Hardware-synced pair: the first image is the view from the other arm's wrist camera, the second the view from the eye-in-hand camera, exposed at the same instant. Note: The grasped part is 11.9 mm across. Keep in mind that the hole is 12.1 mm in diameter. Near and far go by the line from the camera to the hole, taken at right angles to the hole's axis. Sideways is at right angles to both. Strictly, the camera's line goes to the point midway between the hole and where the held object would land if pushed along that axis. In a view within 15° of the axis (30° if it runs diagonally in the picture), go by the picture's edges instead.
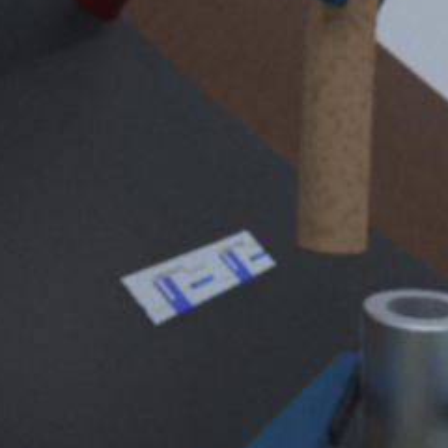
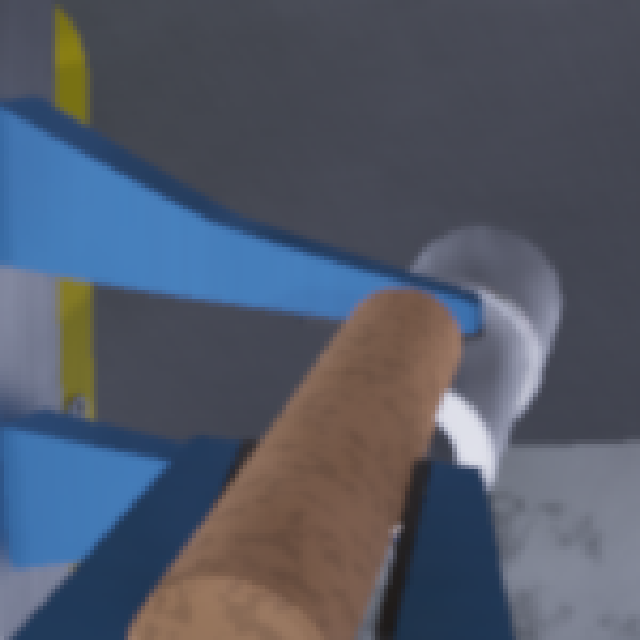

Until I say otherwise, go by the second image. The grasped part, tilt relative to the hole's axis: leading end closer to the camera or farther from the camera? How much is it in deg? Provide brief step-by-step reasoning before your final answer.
Leading end at (403, 340)
50 mm back along its center line: (317, 504)
If it were straight, that would be at (284, 523)
The difference has a component of 32.4 px closer to the camera
At about 11.66 px/mm, that's 32.4 / 11.66 = 2.8 mm
Its tail end leans asin(2.8 / 50) = 3° that way, so its leading end points farther from the camera
Answer: farther, 3°
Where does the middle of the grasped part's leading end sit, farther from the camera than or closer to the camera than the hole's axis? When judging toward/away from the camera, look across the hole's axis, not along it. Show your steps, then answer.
The second image: leading end at (403, 340), hole at (402, 457)
The first image: leading end at (331, 249), hole at (421, 307)
Let g be the gap along the axis, d the offset away from the second image's camera, and s the offset to the right in the second image
s ≈ -6.0 mm
In the second image it looks -11.1 mm out along the axis: 0.39 g + 0.92 d + 0.04 s = -11.1
In the first image it looks 8.6 mm out along the axis: 0.95 g - 0.19 d + 0.26 s = 8.6
Solving: g = 7.7 mm, d = -15.1 mm
Answer: closer
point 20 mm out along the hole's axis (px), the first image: (428, 191)
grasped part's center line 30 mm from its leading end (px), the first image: (338, 74)
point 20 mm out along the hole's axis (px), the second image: (366, 526)
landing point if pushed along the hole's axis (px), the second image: (416, 320)
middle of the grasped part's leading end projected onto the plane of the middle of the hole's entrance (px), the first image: (330, 291)
